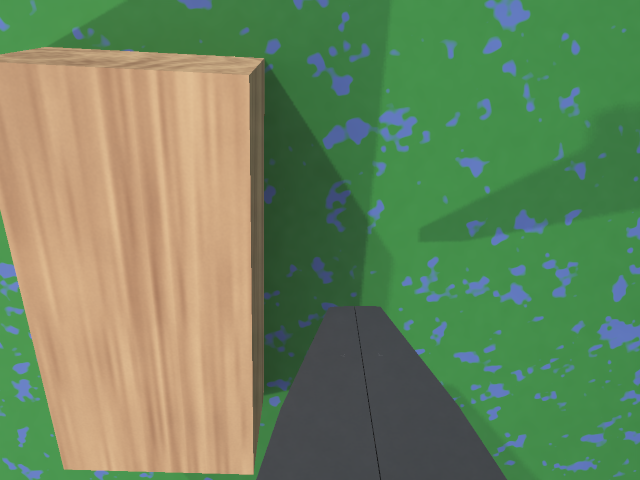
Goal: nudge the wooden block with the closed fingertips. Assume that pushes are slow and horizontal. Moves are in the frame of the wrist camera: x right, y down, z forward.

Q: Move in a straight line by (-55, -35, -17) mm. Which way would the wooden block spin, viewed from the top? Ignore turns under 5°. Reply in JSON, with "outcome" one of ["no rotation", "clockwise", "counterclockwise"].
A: {"outcome": "counterclockwise"}
